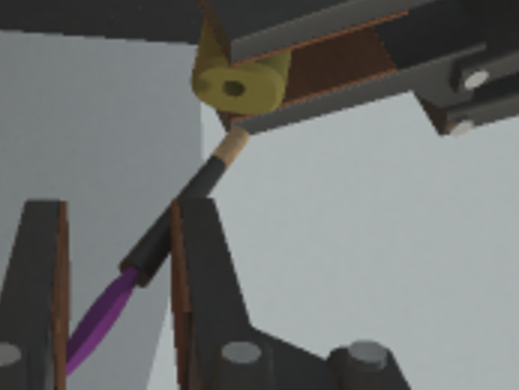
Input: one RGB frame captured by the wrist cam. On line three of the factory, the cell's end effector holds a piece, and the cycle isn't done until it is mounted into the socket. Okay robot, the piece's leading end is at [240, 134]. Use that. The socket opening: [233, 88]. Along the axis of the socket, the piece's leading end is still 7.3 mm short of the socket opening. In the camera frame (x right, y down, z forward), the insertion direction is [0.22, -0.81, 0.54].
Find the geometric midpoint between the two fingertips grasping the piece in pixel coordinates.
[120, 249]
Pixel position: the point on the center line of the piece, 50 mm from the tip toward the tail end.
[82, 342]
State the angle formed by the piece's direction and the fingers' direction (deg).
39 deg
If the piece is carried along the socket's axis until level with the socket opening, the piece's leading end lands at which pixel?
[246, 102]
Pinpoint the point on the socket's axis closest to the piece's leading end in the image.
[226, 120]
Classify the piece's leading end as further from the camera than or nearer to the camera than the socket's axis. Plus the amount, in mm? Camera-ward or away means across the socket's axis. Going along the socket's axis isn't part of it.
further, 3.0 mm
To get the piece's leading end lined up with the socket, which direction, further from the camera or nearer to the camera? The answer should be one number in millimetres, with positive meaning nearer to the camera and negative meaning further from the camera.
3.0
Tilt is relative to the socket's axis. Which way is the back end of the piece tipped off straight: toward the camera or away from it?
The back end is tipped toward the camera.
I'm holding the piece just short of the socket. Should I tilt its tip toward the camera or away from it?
Toward the camera.
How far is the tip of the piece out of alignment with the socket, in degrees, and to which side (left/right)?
20 degrees, right
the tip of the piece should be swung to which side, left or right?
left
